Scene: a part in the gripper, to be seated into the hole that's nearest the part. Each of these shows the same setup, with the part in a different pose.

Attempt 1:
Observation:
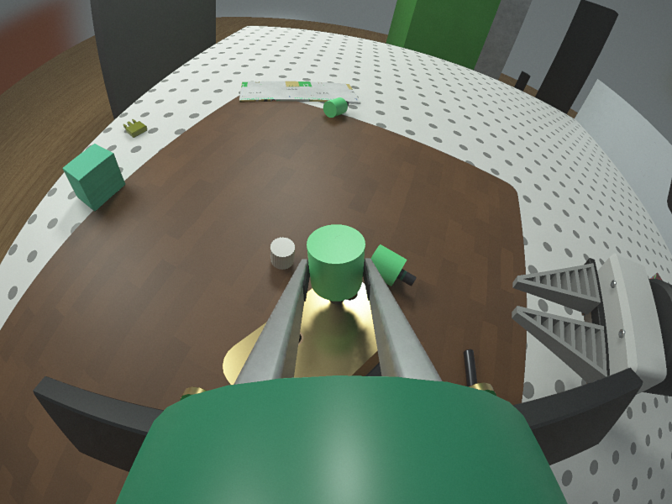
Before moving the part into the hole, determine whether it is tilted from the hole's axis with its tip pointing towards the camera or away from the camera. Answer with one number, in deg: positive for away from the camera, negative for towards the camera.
0.0
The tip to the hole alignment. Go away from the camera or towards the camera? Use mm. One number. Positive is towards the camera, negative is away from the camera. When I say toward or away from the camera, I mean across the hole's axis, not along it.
-4
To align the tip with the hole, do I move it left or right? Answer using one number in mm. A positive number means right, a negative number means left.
6
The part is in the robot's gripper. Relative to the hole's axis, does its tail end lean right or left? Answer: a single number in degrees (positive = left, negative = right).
0.0

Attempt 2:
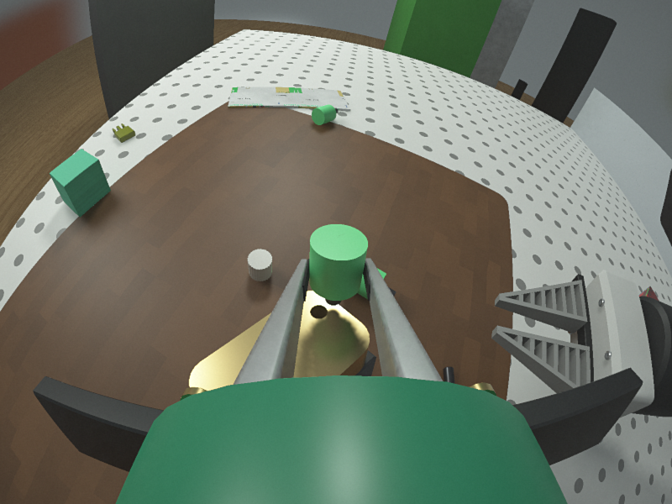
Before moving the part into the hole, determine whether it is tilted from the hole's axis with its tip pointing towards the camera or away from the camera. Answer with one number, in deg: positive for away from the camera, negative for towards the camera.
-2.2
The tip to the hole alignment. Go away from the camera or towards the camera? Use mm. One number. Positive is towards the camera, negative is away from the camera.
3
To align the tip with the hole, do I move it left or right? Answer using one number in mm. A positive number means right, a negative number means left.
-6
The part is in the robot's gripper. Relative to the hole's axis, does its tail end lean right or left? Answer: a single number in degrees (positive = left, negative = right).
-3.5

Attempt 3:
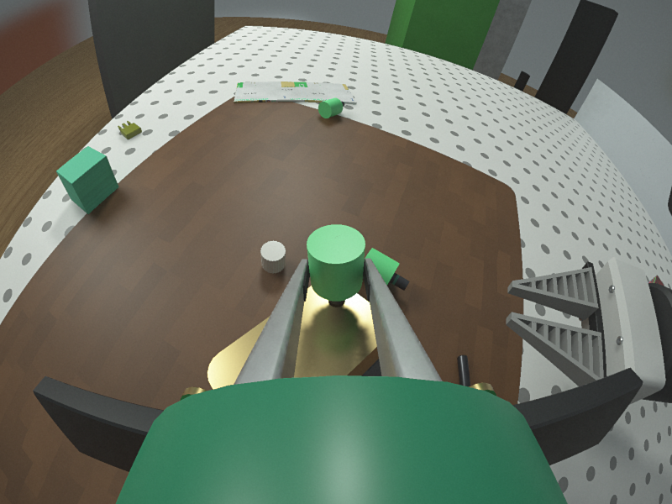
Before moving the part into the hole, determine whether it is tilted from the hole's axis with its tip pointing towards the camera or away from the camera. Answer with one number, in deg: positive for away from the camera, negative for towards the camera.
0.0
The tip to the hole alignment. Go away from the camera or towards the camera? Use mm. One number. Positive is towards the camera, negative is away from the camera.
0
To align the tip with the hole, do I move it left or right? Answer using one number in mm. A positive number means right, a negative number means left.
0
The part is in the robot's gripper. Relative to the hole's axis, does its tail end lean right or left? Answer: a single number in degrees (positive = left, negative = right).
0.0

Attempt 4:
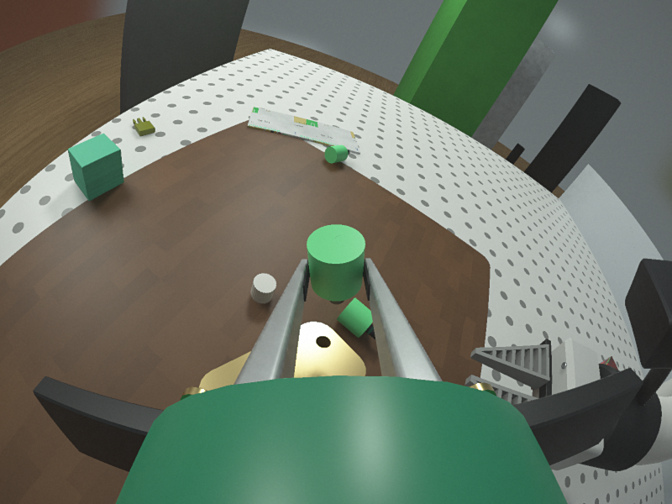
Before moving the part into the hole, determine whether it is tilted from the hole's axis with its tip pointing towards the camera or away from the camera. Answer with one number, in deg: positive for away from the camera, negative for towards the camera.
9.2
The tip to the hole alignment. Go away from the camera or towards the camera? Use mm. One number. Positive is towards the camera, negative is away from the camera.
4
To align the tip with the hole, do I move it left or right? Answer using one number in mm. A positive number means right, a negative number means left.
0
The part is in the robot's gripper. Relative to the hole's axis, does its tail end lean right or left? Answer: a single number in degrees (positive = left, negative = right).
10.6

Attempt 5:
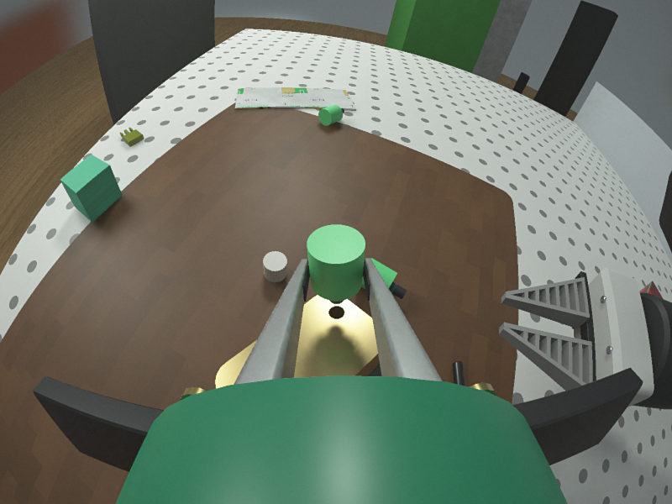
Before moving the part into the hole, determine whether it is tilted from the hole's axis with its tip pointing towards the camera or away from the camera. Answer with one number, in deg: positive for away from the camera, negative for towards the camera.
0.1
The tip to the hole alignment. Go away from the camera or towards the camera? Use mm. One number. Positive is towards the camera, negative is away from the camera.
0
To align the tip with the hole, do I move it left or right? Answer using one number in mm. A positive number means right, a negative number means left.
0
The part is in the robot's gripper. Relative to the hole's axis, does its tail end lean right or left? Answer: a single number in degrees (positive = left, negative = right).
-0.1

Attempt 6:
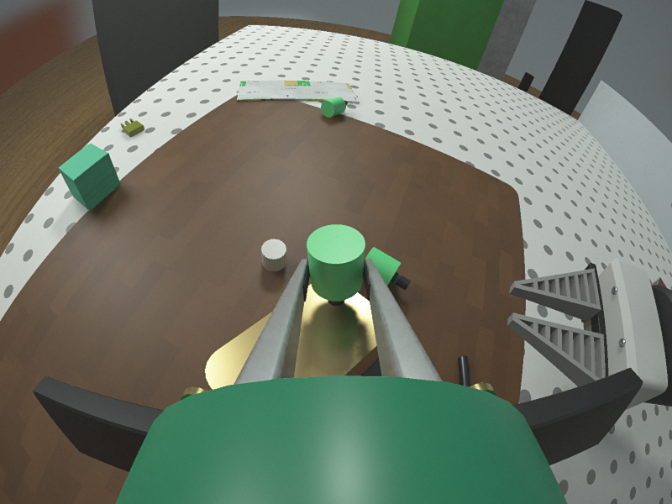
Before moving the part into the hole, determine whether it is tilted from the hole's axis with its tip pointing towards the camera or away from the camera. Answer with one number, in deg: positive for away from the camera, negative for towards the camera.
0.0
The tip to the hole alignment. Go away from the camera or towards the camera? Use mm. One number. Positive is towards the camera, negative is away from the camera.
0
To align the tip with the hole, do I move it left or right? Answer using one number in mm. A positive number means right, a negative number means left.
0
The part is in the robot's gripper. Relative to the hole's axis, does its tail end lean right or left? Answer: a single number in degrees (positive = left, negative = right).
0.0

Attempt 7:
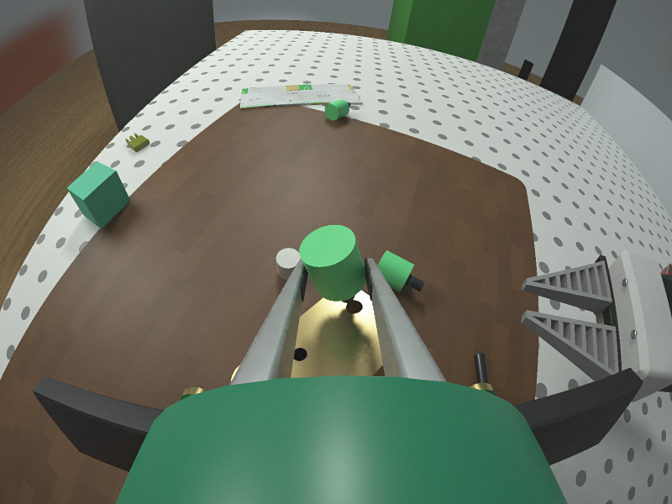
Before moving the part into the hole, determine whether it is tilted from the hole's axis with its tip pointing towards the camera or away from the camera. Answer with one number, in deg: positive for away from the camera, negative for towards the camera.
1.0
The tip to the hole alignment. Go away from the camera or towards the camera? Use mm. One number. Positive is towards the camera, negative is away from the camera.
2
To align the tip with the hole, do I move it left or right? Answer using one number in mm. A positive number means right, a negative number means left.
3
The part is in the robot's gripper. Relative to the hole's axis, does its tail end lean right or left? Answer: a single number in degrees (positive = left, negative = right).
10.6

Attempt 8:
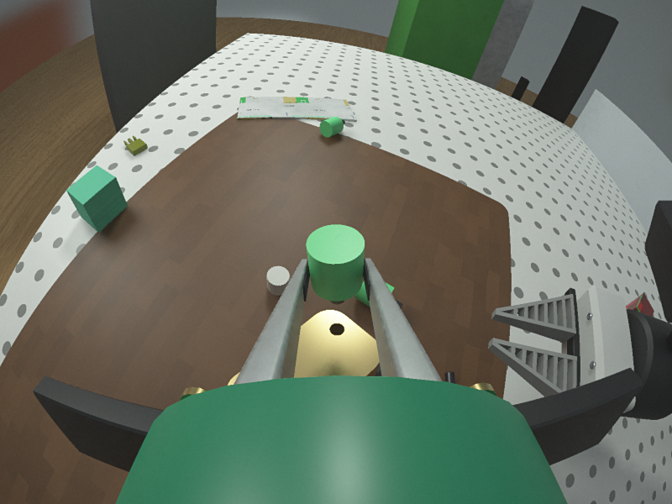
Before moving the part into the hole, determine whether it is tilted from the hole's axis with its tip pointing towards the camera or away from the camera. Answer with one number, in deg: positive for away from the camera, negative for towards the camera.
0.3
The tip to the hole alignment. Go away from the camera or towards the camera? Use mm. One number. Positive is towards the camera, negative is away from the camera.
0
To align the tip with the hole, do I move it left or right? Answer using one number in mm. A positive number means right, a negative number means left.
0
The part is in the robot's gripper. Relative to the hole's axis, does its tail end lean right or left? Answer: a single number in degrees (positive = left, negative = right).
1.6
